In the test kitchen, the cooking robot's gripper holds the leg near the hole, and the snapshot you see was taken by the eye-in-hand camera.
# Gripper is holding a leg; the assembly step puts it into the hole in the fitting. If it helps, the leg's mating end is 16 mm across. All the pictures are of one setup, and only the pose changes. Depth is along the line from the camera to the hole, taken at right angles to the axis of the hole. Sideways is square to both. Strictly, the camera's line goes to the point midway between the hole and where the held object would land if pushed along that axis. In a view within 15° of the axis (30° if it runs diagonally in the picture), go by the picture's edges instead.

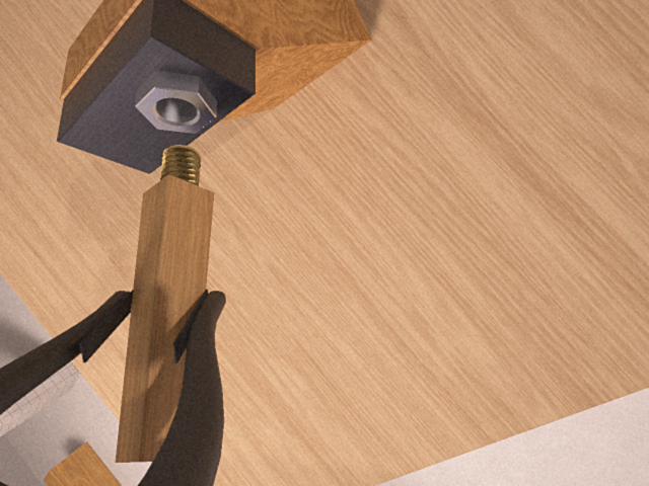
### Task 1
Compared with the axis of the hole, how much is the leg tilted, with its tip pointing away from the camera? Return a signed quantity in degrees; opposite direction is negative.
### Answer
2.1
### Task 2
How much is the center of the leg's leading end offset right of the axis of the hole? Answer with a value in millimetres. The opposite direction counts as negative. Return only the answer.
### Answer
4
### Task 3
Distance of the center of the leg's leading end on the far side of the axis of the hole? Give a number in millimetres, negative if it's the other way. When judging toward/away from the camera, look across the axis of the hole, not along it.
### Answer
13
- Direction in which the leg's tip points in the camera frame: [-0.04, -0.92, 0.39]

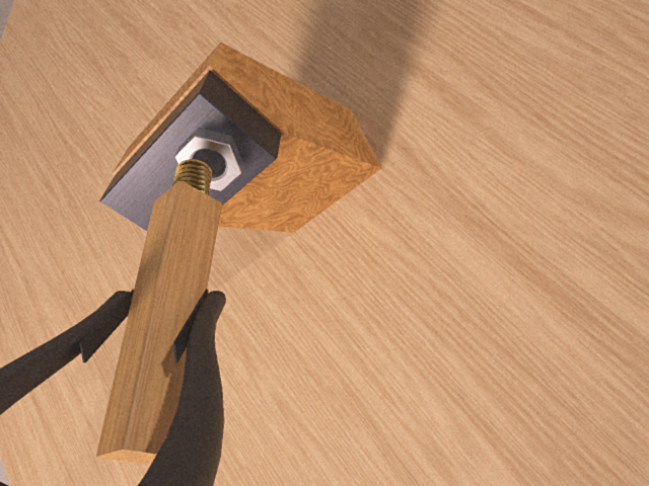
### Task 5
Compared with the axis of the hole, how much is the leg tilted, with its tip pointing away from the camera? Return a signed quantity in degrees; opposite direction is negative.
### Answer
-11.6
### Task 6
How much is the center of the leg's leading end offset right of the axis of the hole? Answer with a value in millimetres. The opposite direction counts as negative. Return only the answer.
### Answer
-5
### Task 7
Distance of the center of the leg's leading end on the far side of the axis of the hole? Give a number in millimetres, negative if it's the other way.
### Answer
-4
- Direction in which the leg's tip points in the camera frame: [0.00, -0.83, 0.55]

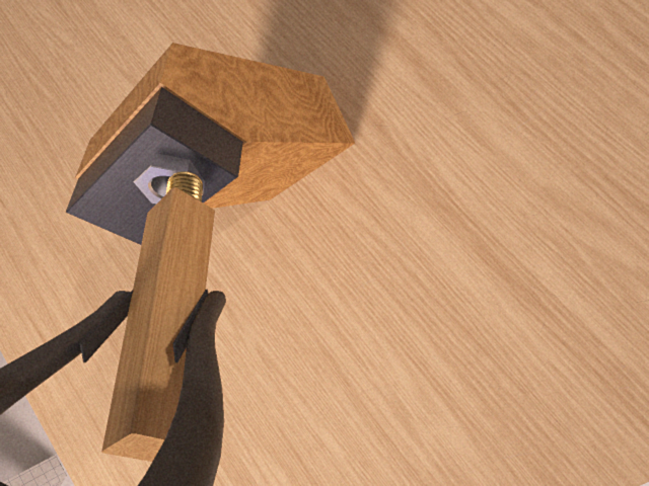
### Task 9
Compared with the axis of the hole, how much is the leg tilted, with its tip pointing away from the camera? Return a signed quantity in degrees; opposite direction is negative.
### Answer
9.2
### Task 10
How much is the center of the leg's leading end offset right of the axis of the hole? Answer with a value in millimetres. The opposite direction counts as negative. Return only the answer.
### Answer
7
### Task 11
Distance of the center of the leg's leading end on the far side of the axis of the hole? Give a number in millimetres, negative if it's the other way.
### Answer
-9
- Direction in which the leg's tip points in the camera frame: [-0.09, -0.75, 0.66]

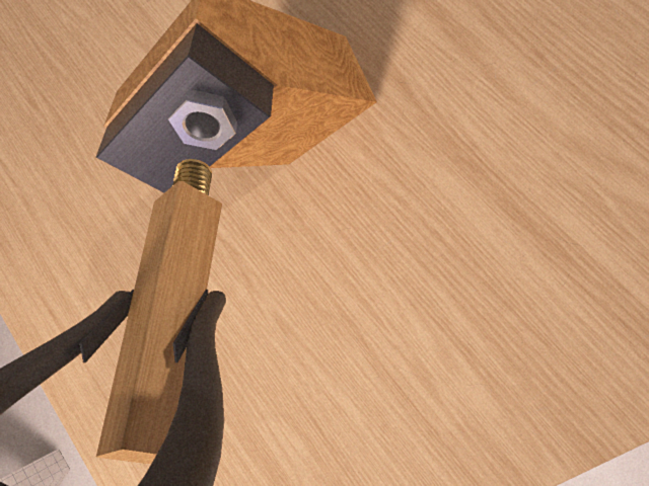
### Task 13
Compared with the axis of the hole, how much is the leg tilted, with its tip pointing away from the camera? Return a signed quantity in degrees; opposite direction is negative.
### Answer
0.0
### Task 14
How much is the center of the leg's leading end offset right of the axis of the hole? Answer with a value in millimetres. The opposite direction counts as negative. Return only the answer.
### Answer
1
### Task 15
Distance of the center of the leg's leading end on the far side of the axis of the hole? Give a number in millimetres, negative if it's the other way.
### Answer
2
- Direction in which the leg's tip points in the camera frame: [0.00, -0.83, 0.55]

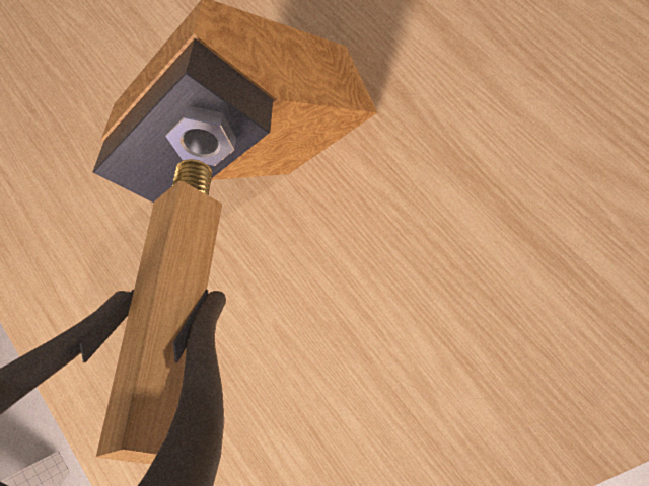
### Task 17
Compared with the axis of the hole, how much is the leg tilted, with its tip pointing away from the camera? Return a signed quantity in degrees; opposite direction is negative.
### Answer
0.0
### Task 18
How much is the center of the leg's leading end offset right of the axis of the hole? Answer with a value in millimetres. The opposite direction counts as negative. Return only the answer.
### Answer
0
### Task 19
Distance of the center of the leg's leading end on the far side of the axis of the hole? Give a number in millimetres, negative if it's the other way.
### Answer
0
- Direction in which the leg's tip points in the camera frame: [0.00, -0.83, 0.55]

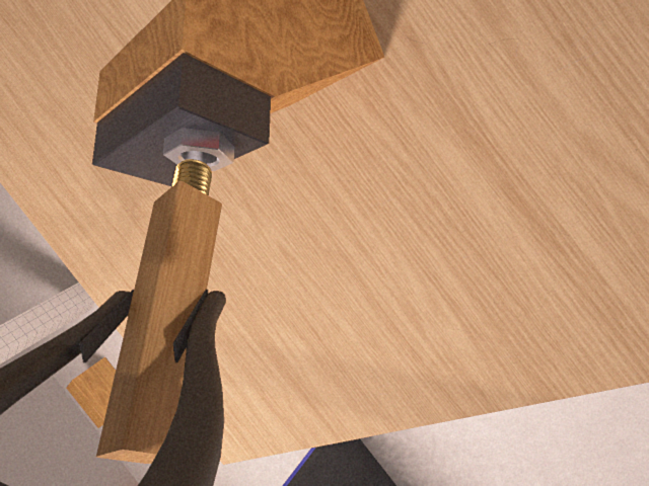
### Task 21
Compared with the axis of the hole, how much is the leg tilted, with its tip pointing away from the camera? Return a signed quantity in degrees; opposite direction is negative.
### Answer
20.7
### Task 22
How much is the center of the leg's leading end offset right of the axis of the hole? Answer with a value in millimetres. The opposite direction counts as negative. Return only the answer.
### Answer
-1
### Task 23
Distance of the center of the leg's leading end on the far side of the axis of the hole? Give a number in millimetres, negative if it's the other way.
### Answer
-5
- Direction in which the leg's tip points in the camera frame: [0.00, -0.83, 0.55]

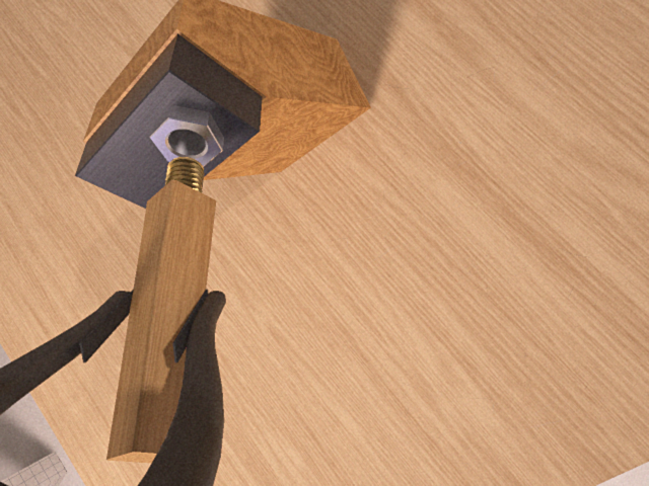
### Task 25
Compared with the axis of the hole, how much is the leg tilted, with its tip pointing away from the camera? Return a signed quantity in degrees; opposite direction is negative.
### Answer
-0.3
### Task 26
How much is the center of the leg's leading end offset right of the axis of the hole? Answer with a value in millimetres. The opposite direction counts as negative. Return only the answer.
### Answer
2
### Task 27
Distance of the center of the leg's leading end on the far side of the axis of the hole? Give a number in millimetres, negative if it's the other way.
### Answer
5
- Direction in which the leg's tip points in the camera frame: [-0.05, -0.85, 0.53]

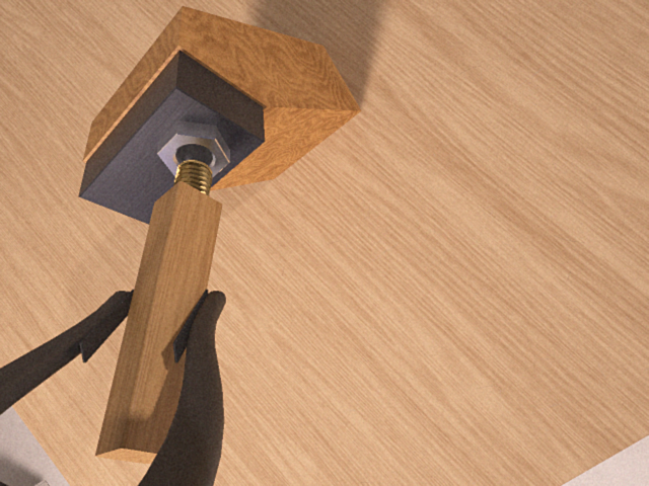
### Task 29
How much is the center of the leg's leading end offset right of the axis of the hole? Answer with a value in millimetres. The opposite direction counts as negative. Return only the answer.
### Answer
1
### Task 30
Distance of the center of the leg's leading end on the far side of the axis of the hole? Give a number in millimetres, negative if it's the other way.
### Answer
3
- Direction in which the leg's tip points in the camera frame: [0.00, -0.83, 0.56]
